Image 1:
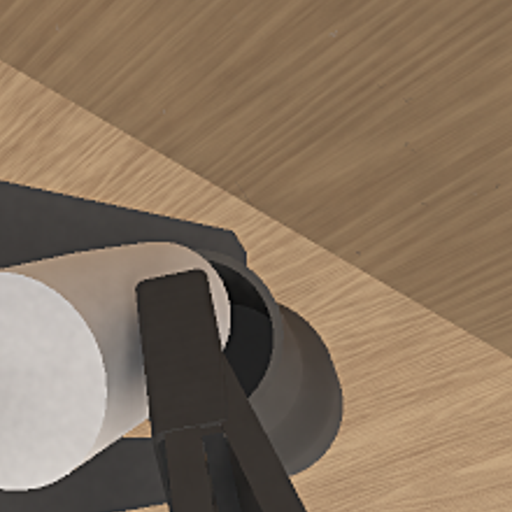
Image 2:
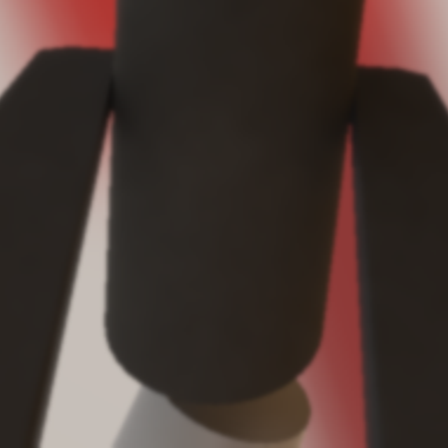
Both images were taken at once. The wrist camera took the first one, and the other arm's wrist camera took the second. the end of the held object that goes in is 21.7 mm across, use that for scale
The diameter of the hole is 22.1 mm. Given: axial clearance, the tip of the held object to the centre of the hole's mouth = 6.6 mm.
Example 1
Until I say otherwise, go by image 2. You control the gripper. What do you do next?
Swing the held object's rear end 15.9° to the right and 12.6° further from the camera, pivoting on its tip. Move the held object 2.6 mm to the left and 3.1 mm further from the camera. Then slide it straight in.

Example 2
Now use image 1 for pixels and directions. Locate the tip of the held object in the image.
(160, 314)

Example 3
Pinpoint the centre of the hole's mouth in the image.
(190, 339)

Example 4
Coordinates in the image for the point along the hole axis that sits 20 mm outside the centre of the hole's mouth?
(169, 321)

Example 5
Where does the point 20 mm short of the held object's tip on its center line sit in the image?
(101, 340)

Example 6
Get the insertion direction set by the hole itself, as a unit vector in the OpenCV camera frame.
[0.25, 0.07, 0.97]

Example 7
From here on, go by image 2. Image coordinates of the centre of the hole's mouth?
(214, 320)

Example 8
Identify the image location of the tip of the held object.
(232, 386)

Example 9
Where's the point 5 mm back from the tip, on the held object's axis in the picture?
(217, 423)

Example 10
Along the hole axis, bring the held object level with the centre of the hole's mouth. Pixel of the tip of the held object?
(236, 342)

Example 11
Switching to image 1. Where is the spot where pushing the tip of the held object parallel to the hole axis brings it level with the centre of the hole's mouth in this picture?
(168, 320)

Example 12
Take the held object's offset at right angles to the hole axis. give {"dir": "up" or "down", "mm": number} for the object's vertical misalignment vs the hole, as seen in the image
{"dir": "up", "mm": 2.7}
